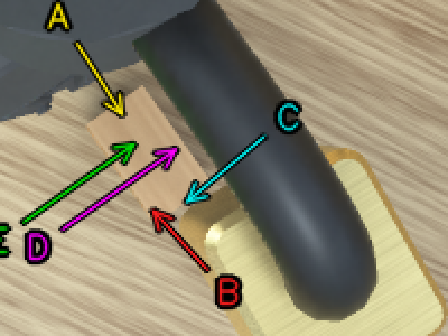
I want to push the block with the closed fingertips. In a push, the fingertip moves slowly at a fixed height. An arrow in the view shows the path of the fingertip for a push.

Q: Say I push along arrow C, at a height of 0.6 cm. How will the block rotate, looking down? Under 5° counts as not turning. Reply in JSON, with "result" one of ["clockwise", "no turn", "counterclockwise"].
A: {"result": "clockwise"}
